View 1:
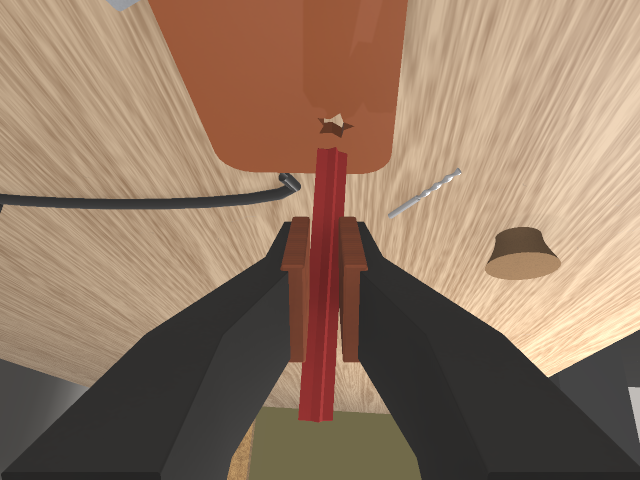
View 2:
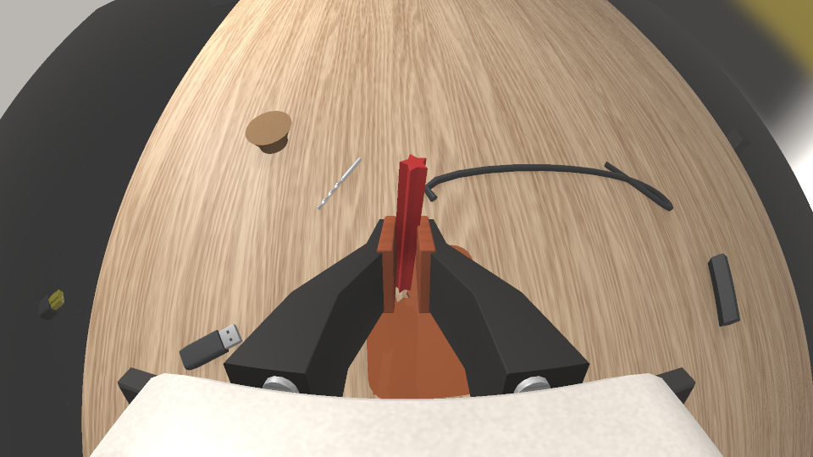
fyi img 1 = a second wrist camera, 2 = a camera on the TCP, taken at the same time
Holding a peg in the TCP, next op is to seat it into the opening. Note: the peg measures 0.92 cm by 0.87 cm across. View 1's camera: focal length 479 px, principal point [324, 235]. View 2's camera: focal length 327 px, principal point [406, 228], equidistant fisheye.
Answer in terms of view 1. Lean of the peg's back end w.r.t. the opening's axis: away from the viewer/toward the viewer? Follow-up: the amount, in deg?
Away, 13°
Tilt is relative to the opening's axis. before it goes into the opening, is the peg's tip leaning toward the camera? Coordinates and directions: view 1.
yes
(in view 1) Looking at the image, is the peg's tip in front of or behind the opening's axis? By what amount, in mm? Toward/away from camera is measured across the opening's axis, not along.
Behind, 0.3 mm
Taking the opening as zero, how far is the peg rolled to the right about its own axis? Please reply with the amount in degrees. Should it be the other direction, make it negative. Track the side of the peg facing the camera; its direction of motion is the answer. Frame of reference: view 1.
4
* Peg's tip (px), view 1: [330, 152]
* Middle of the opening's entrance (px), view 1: [334, 126]
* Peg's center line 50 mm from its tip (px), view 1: [319, 326]
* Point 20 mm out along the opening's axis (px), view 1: [330, 182]
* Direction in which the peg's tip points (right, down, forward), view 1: [0.06, -0.97, 0.23]
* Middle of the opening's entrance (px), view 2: [400, 291]
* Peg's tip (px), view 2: [402, 285]
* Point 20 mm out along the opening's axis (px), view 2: [402, 278]
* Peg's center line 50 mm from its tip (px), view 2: [409, 213]
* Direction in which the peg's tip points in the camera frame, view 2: [-0.06, 0.66, 0.75]
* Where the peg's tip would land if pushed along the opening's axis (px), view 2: [401, 291]
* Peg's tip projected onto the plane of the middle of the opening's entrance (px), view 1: [332, 126]
